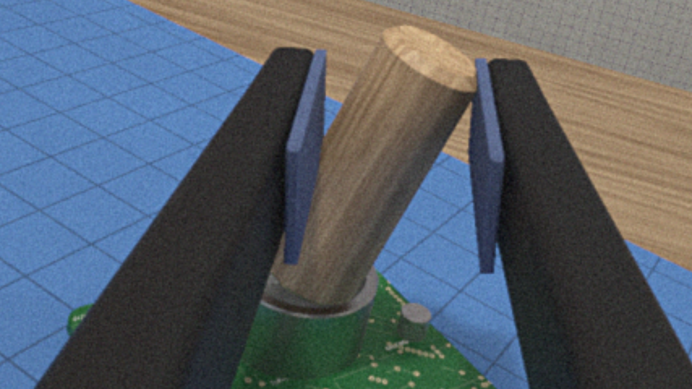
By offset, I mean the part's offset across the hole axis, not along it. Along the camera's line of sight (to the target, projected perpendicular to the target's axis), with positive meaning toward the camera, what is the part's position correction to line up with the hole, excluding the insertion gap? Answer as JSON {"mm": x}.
{"mm": -7}
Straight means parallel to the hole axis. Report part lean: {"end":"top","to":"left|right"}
{"end":"top","to":"right"}
